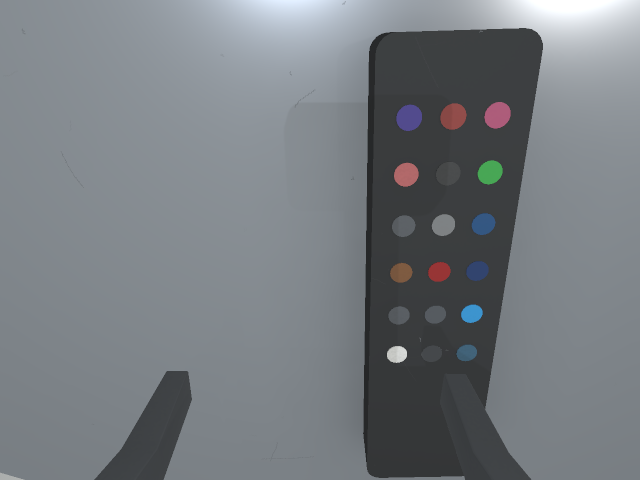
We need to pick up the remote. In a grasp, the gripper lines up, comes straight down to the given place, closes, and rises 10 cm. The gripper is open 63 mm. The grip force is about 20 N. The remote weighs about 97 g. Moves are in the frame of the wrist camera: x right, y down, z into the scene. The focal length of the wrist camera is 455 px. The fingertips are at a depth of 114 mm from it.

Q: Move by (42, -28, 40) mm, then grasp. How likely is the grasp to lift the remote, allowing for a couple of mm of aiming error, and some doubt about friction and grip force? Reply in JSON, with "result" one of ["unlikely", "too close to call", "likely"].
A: {"result": "likely"}

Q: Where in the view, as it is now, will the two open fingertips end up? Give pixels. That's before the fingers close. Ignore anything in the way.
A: (347, 266) and (534, 268)

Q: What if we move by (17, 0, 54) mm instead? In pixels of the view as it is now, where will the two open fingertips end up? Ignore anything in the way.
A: (277, 339) and (448, 340)

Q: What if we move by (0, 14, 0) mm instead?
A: (190, 443) and (441, 446)

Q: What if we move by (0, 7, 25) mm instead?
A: (213, 382) and (420, 384)

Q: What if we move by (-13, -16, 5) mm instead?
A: (146, 320) and (388, 322)
